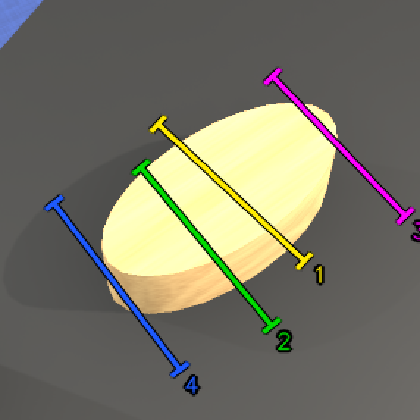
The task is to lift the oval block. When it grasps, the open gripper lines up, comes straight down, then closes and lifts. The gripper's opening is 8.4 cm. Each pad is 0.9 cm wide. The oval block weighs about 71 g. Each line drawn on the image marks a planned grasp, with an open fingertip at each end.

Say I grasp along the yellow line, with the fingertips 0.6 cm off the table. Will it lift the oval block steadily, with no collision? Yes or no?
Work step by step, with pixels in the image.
Open fingertips: (158, 124) and (304, 260)
Way in: clear.
The fingers overlap it by 2.4 cm from their tips.
Width at the pads: 4.8 cm
Once gripped, the pads press on it head-on.
Weight: about 71 g
Center of mass: (221, 207), 1.1 cm horizontally from the middle of where it's gripped
The pads can hold that.
Answer: Yes
